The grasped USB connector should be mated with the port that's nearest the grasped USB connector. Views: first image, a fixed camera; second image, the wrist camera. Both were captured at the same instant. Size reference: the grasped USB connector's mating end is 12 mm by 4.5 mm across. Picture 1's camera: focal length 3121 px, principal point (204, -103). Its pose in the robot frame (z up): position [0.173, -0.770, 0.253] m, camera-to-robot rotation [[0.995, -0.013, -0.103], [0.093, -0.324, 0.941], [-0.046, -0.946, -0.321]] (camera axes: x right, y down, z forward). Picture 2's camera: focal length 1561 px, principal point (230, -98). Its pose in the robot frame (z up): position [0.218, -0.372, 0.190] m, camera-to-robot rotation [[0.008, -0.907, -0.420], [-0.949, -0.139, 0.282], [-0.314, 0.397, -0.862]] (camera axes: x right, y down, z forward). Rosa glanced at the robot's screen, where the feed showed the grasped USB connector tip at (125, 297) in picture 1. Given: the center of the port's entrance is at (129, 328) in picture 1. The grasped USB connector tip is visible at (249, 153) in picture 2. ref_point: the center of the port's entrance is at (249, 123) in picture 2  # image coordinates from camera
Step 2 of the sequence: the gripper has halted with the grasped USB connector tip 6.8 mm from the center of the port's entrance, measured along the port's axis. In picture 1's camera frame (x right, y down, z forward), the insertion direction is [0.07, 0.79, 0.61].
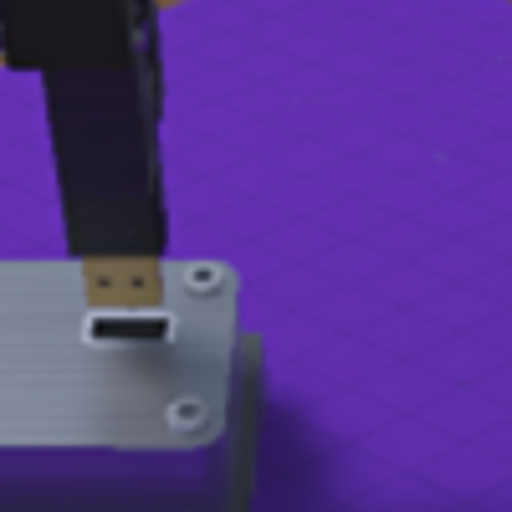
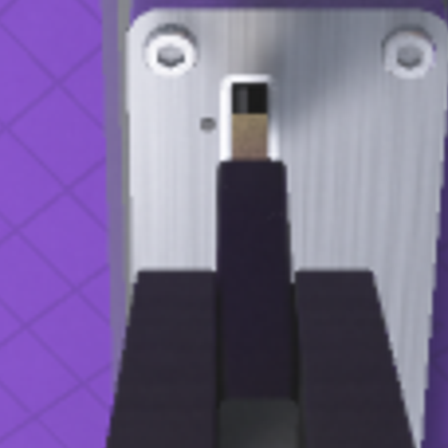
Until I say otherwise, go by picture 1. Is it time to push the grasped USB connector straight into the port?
Yes. It's lined up and straight, so slide it straight in.
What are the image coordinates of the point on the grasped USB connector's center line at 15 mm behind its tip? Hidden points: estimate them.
(117, 229)
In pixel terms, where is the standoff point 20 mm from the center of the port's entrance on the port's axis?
(118, 237)
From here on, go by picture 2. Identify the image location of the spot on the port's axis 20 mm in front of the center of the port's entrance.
(252, 217)
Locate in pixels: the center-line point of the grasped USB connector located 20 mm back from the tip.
(251, 253)
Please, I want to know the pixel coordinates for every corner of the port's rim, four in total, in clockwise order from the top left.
(230, 82), (269, 82), (267, 164), (229, 164)
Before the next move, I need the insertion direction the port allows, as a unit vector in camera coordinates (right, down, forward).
[-0.01, -0.42, 0.91]
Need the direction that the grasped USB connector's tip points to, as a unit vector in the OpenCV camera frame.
[0.00, -0.42, 0.91]
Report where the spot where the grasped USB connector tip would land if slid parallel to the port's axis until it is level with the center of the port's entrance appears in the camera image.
(248, 123)
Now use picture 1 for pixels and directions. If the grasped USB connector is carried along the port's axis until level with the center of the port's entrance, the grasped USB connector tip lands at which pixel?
(129, 327)
